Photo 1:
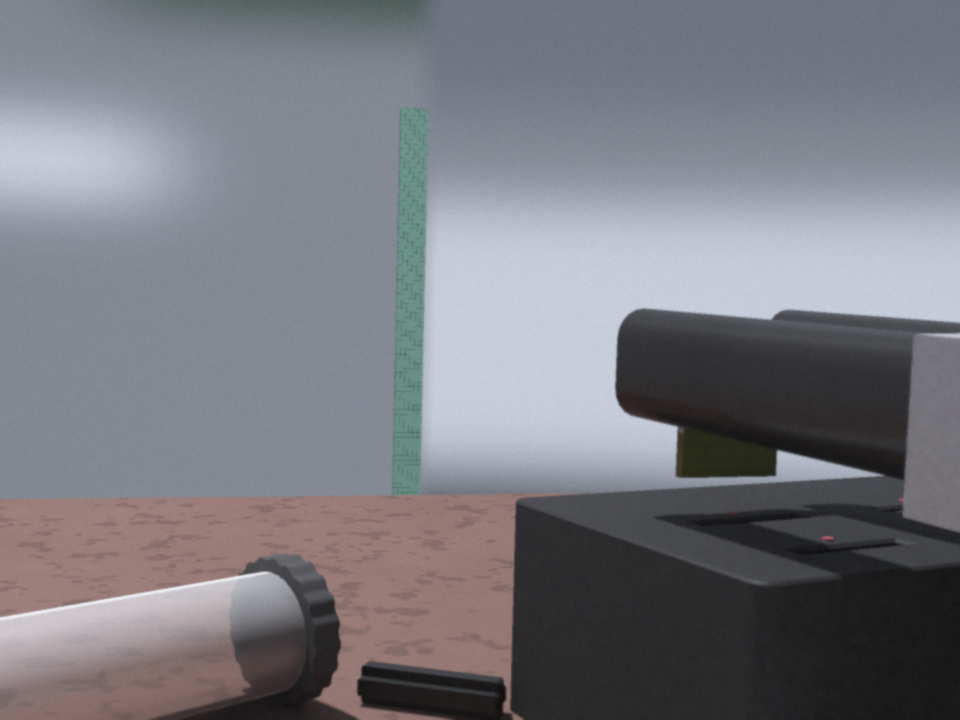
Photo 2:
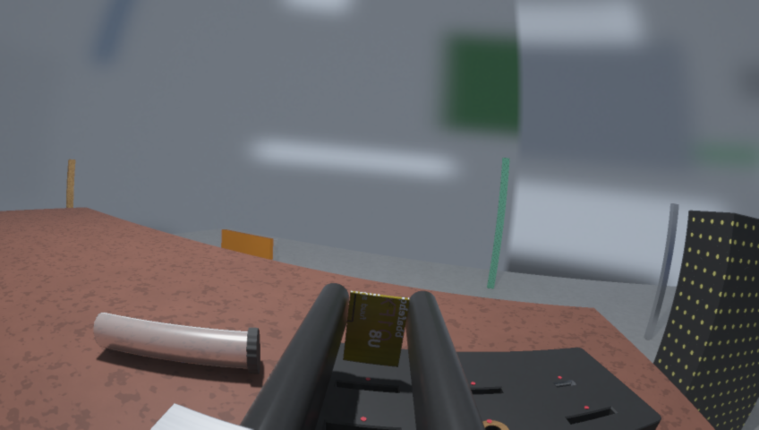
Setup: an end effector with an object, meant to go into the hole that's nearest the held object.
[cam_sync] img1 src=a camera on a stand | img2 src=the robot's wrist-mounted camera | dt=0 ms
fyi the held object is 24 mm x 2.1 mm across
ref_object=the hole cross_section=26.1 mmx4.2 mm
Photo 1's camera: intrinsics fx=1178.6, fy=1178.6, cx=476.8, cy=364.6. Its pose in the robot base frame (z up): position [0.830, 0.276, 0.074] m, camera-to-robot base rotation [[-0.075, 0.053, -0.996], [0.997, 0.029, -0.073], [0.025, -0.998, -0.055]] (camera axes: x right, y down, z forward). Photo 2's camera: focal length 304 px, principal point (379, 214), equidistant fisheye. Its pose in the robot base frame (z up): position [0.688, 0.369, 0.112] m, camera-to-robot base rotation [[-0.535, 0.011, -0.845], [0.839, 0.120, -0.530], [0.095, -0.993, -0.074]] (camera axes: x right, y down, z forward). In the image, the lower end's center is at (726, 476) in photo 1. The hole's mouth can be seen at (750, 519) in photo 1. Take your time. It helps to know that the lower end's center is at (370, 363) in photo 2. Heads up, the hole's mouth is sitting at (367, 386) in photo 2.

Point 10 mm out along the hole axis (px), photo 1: (752, 468)
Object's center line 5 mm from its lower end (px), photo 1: (727, 452)
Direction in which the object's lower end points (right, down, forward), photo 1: [-0.04, 1.00, 0.01]
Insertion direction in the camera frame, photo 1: [-0.02, 1.00, 0.05]
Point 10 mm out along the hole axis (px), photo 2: (369, 367)
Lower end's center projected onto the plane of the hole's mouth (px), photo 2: (369, 376)
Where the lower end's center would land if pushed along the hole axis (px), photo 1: (725, 512)

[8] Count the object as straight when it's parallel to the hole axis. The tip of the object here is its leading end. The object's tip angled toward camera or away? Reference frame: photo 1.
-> toward

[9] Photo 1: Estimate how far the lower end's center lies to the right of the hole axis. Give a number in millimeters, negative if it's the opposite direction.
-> -5

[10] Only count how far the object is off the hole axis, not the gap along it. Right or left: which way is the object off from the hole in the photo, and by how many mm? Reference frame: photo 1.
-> Left, 5 mm

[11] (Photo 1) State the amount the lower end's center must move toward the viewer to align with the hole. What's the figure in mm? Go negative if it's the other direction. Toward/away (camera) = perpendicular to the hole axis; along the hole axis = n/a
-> 7

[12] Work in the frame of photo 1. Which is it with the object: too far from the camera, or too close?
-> Too far from the camera, 7 mm.

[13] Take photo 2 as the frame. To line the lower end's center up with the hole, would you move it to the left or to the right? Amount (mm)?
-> 0 mm
